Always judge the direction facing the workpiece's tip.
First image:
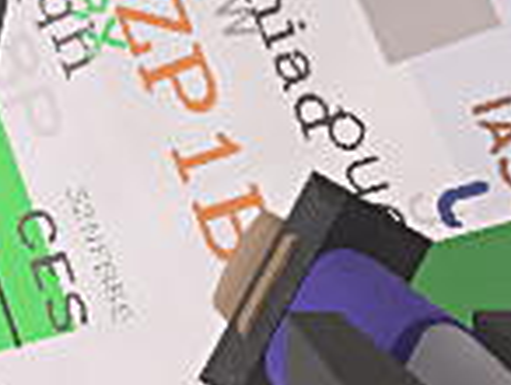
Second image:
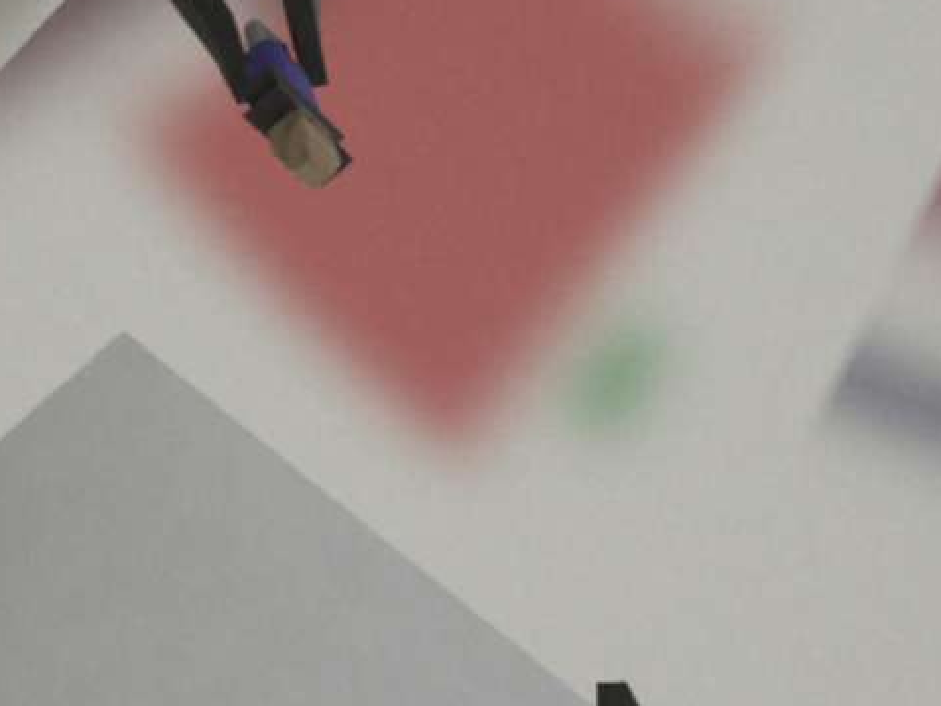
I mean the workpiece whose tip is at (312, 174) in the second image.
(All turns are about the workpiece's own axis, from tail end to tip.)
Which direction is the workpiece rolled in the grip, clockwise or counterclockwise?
counterclockwise

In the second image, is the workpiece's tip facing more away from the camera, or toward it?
toward
